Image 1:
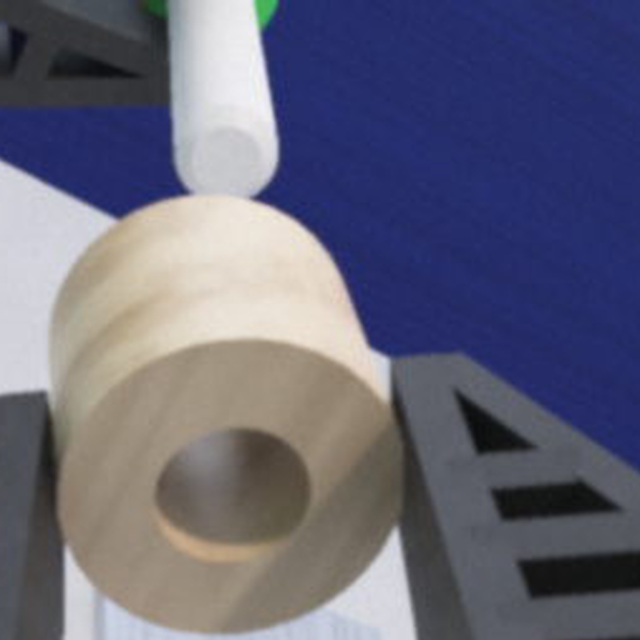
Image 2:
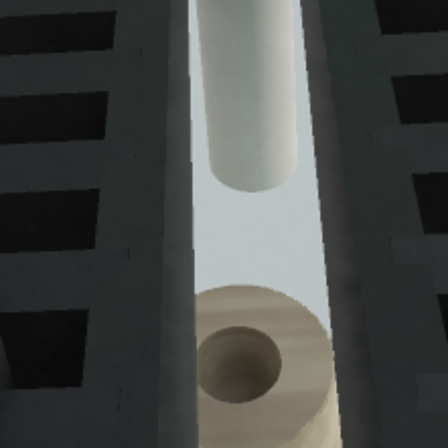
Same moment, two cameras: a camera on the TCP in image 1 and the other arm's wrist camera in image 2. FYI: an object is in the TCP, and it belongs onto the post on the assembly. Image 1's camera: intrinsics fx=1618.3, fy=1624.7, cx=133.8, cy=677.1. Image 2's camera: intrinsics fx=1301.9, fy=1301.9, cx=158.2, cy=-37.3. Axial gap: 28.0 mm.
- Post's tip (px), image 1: [227, 161]
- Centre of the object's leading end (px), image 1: [198, 339]
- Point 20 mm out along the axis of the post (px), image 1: [238, 265]
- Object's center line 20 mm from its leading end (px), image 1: [231, 489]
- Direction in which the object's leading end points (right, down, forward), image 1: [-0.07, -0.63, 0.77]
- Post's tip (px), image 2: [253, 170]
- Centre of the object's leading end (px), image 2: [237, 363]
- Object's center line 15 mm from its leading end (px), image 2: [247, 436]
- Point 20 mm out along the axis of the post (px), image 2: [261, 301]
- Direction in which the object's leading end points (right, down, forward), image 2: [-0.12, -0.77, -0.62]
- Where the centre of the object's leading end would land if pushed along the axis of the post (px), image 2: [223, 186]
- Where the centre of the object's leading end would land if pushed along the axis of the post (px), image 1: [189, 183]
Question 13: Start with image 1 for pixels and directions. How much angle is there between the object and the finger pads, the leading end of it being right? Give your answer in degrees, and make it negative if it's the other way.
-4
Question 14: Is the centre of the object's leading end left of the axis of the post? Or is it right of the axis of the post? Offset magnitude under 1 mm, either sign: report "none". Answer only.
Left
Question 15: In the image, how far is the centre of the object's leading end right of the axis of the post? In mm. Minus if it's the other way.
-3
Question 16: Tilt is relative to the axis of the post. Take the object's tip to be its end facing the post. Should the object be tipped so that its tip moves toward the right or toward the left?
Its tip should move toward the right.
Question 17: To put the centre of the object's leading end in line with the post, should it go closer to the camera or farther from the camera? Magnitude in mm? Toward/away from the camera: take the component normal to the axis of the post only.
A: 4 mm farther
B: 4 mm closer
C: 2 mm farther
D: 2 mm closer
D
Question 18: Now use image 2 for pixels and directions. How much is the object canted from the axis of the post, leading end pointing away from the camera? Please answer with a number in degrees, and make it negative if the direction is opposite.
-4
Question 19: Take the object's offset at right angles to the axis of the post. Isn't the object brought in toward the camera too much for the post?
Yes
